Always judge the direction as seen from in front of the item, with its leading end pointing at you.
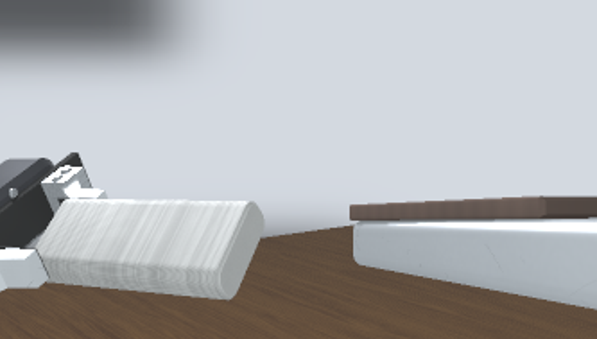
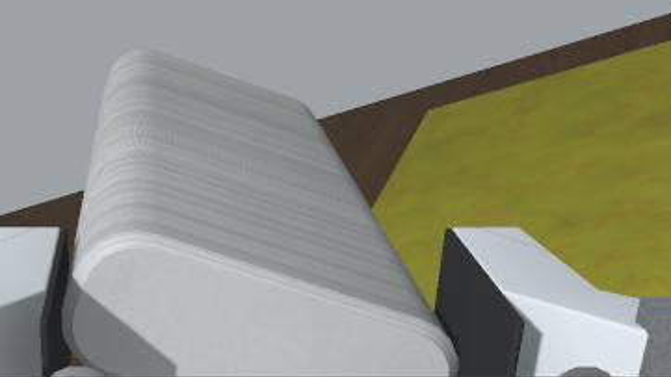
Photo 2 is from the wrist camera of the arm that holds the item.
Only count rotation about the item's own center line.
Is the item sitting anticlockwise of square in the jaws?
Yes

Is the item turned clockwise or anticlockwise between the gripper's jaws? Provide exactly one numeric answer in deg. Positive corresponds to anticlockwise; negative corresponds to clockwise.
+19

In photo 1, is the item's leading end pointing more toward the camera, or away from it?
Toward
